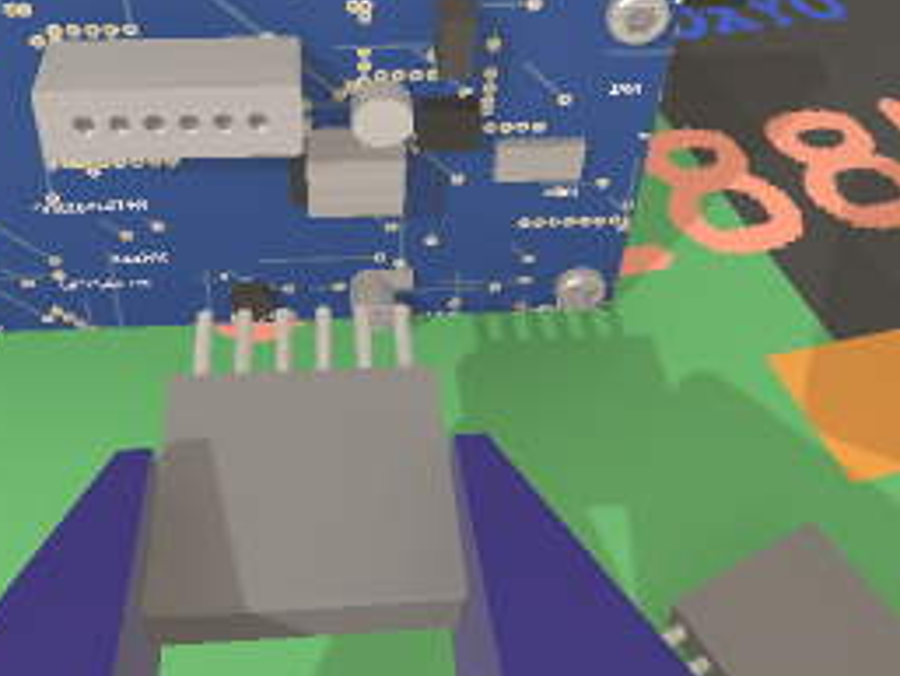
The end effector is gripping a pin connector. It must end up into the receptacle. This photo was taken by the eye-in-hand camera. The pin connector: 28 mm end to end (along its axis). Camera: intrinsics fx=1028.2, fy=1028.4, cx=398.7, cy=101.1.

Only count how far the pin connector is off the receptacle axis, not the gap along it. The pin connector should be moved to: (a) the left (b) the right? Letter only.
a

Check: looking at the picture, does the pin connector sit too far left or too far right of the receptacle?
Too far right

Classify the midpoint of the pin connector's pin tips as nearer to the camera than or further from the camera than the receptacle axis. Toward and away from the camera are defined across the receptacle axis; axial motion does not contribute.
further
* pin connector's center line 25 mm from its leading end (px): (307, 580)
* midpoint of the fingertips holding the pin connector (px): (305, 484)
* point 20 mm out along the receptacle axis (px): (150, 267)
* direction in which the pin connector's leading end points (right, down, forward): [-0.08, -0.60, 0.79]
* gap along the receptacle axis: 20.8 mm
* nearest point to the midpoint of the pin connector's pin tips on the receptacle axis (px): (149, 273)
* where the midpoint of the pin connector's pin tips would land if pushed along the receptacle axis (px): (301, 163)
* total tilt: 0°
